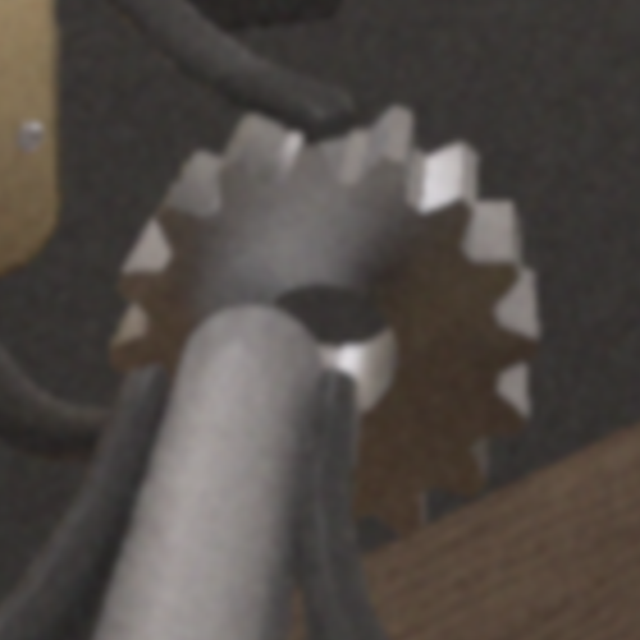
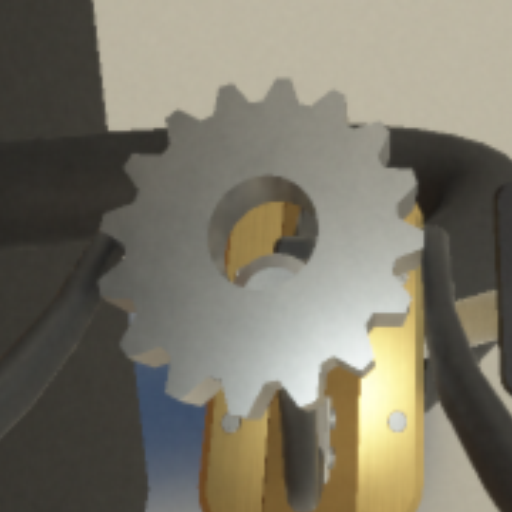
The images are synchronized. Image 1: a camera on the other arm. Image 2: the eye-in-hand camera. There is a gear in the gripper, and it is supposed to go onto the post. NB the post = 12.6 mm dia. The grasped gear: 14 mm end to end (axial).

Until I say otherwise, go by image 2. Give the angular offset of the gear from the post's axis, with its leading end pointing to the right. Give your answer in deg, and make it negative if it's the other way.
+2
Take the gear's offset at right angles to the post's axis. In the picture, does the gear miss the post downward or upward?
It misses upward in the picture.
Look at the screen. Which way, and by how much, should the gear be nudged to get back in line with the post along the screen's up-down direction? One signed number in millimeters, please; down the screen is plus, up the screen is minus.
+6 mm
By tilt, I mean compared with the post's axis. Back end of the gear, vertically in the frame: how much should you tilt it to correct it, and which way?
3°, down
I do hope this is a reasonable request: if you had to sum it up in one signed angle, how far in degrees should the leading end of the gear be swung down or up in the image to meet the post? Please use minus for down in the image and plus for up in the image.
+3°
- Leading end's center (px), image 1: (322, 353)
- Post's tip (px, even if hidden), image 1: (255, 359)
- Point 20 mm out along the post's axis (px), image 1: (277, 259)
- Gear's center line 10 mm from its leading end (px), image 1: (333, 303)
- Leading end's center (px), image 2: (275, 252)
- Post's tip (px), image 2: (272, 301)
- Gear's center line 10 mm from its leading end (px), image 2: (266, 237)
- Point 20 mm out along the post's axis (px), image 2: (258, 284)
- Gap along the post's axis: 1 mm
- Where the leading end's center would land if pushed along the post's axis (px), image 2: (275, 253)
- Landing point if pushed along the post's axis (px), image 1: (321, 360)
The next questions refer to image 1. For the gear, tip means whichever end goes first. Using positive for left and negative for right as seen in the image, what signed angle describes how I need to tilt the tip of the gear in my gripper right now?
-3°
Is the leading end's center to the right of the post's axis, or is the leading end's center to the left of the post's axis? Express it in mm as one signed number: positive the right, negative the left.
+6
